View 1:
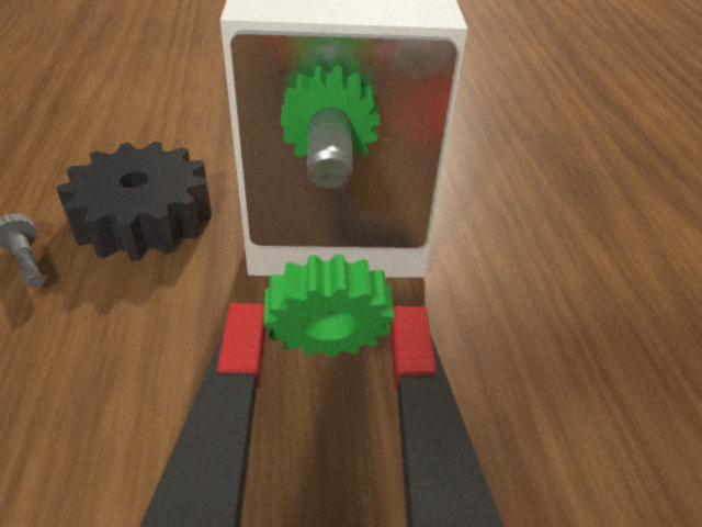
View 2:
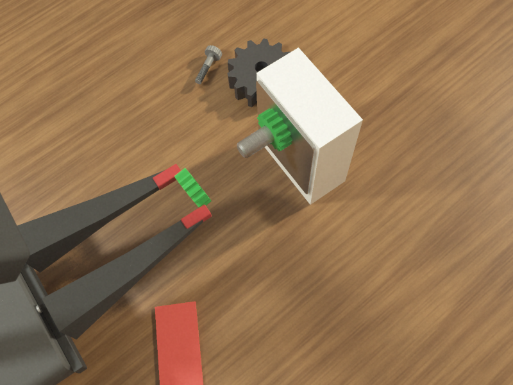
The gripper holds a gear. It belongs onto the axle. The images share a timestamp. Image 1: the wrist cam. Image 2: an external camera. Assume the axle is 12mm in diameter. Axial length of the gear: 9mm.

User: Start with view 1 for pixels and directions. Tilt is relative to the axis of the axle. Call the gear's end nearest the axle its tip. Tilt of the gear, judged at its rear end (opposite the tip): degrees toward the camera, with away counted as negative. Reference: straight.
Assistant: -10°
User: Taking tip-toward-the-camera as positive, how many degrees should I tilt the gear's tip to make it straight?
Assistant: -10 degrees
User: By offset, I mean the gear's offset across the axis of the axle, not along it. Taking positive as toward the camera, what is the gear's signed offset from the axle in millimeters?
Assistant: -8.6 mm
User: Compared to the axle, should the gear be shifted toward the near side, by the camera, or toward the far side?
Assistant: Toward the near side, 8.6 mm.
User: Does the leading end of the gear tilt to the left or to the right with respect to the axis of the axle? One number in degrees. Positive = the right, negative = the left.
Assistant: -2
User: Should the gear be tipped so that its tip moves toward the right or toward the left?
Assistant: Its tip should move toward the right.
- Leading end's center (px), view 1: [328, 291]
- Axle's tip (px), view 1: [329, 173]
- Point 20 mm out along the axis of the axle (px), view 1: [329, 222]
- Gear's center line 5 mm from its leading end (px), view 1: [329, 310]
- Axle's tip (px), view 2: [240, 151]
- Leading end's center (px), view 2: [198, 184]
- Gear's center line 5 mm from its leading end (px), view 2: [192, 189]
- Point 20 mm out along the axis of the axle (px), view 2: [215, 167]
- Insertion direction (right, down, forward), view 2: [0.82, -0.54, 0.20]
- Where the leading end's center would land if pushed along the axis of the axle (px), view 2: [241, 157]
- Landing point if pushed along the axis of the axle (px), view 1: [329, 199]
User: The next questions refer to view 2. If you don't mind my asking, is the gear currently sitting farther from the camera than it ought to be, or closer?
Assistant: farther
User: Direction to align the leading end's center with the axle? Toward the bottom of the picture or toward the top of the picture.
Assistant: Up
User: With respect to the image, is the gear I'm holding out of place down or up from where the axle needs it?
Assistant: down
